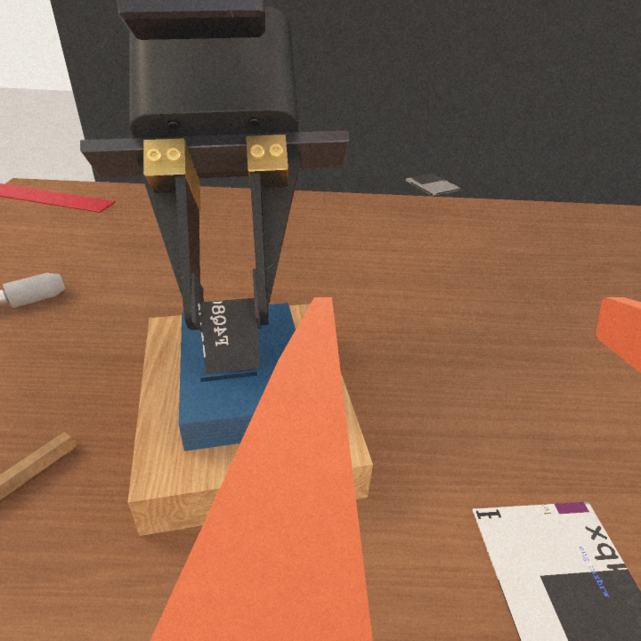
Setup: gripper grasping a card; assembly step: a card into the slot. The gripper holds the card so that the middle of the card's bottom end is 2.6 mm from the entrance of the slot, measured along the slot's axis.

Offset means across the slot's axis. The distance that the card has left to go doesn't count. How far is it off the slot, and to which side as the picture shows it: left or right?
2.1 mm to the right
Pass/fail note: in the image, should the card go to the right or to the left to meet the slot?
To the left
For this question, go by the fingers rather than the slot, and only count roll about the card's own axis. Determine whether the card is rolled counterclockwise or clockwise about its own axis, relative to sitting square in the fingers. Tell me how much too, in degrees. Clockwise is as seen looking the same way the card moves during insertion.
Counterclockwise, 4 deg
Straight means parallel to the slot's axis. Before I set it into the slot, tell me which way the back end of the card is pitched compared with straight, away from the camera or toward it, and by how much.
Away from the camera by 23°
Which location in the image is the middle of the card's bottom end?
[233, 370]
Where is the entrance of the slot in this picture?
[229, 376]
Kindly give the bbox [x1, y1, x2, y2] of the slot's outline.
[201, 370, 257, 381]
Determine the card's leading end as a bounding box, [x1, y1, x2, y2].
[206, 367, 260, 374]
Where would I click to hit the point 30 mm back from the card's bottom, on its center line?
[227, 305]
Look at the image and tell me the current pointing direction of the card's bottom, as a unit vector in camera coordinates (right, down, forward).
[0.05, 0.97, 0.26]
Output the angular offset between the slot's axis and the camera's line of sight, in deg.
47 deg
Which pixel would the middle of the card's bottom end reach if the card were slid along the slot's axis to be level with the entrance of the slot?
[234, 374]
